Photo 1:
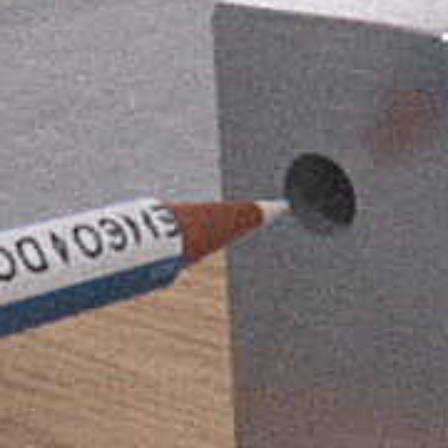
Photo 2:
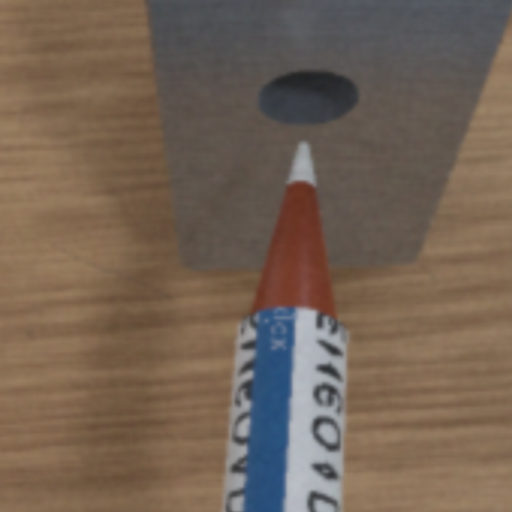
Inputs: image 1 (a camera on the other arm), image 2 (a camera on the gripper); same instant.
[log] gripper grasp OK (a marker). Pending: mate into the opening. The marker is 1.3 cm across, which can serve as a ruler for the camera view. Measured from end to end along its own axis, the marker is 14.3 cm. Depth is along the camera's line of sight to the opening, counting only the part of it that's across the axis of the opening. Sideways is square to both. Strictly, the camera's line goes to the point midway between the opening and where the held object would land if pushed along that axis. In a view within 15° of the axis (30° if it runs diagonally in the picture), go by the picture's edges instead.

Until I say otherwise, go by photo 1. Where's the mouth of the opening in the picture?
(319, 195)
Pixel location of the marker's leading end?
(285, 206)
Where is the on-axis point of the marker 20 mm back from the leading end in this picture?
(188, 232)
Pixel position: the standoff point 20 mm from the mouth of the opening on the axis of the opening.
(238, 239)
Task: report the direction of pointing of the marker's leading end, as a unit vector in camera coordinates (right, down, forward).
[0.62, -0.14, 0.77]
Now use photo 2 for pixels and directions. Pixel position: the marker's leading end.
(303, 145)
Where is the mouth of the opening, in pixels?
(308, 99)
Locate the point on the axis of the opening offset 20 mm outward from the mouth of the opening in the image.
(315, 235)
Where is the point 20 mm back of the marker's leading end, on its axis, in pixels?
(295, 279)
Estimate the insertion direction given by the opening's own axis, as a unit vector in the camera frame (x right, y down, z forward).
[-0.03, -0.93, 0.36]
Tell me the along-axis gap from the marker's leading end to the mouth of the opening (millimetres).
7
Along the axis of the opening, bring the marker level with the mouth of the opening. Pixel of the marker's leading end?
(301, 97)
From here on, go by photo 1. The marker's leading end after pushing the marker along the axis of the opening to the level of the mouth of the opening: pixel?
(314, 191)
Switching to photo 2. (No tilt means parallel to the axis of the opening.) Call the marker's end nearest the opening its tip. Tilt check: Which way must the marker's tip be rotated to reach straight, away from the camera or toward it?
The tip must be rotated 7° toward the camera.
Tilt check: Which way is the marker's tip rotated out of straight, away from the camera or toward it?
The tip is rotated 7° away from the camera.
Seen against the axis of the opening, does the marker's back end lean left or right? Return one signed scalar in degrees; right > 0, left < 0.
-5
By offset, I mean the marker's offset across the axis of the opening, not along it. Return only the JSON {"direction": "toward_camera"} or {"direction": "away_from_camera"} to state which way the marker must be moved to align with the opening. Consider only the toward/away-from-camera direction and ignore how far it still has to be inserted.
{"direction": "away_from_camera"}
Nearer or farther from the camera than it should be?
nearer
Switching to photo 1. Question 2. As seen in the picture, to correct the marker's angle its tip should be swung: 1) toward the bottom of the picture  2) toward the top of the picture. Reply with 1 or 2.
2
